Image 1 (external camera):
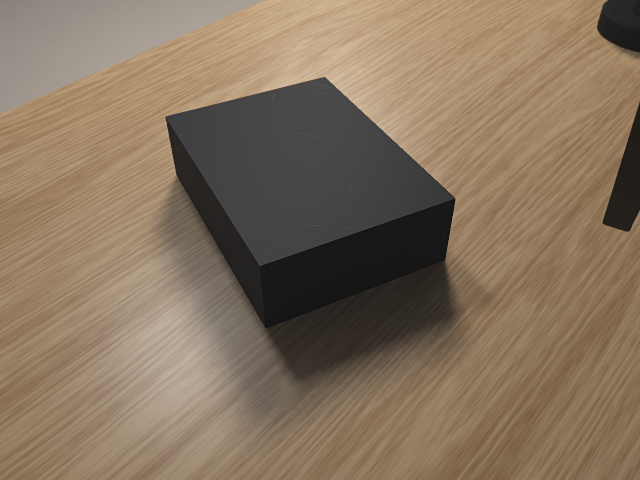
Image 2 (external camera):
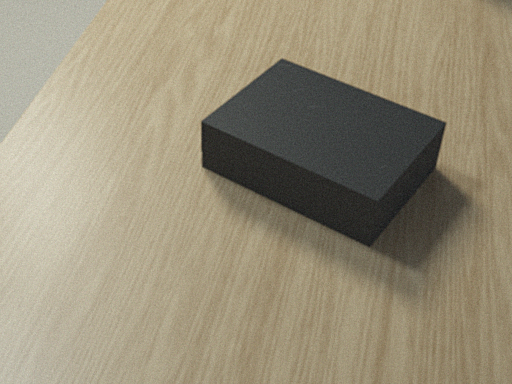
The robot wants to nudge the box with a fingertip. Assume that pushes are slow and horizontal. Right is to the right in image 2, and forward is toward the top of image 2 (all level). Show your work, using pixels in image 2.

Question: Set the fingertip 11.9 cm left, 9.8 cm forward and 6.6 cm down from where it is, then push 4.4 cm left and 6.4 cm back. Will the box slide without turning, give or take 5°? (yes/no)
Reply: Center of mass: (322, 145)
Path: (371, 101) to (322, 148)
Looking along the push, its line passes 0.1 cm right of the center of mass.
That leaves almost no lever to turn it.
Answer: yes
